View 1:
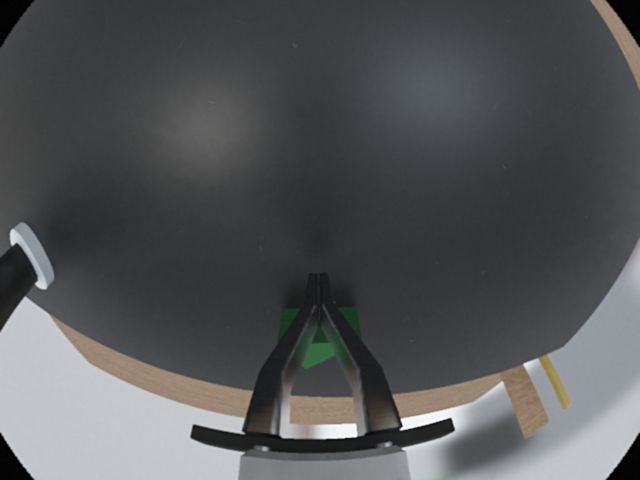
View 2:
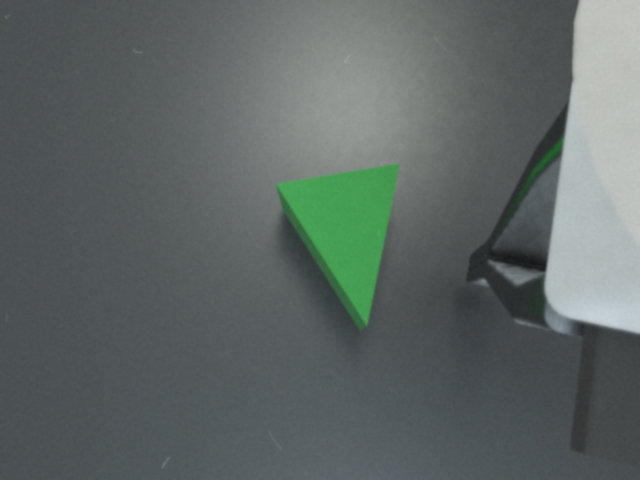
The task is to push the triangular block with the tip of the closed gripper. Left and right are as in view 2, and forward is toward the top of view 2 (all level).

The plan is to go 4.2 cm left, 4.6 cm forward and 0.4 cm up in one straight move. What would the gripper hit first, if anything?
The triangular block
